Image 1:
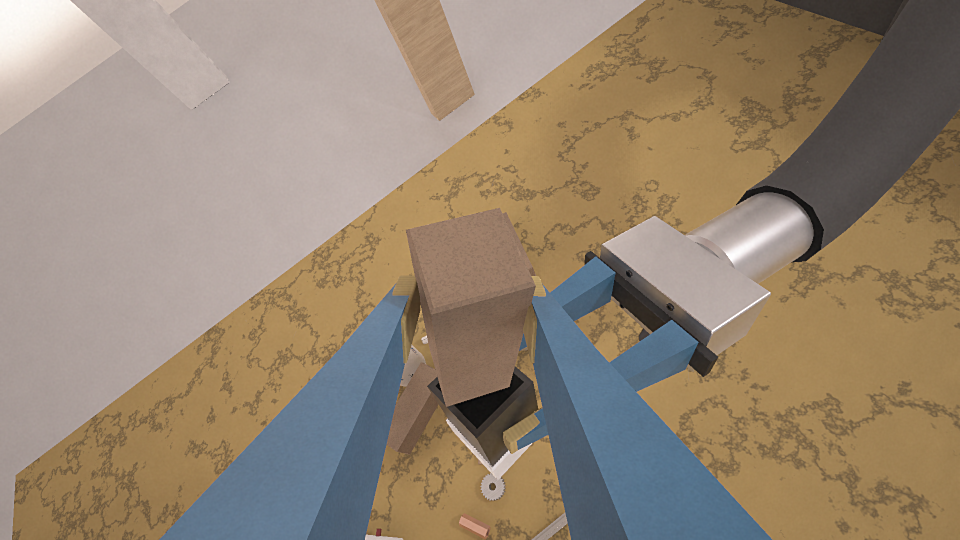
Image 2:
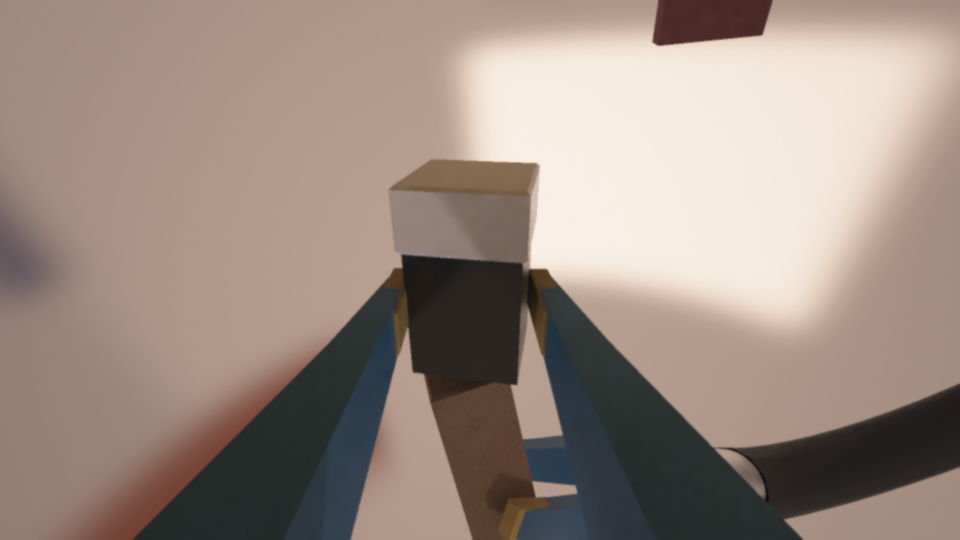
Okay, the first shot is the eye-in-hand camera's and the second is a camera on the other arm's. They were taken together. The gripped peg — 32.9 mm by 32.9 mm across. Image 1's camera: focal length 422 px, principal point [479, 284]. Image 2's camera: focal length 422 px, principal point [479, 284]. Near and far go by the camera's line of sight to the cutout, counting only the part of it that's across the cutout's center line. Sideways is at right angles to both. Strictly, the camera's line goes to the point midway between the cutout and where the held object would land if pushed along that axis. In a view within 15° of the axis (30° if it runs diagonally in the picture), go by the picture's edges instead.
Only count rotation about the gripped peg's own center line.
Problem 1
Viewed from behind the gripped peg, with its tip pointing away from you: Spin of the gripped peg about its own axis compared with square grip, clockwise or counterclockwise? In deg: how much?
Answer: 18 degrees counterclockwise

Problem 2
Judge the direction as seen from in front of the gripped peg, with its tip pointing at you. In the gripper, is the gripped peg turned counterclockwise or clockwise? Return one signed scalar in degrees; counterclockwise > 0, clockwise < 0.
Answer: -18

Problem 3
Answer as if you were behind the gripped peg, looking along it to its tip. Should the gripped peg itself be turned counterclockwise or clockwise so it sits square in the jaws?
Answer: Clockwise

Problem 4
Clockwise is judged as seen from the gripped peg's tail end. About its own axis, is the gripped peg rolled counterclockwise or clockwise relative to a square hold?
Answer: Counterclockwise
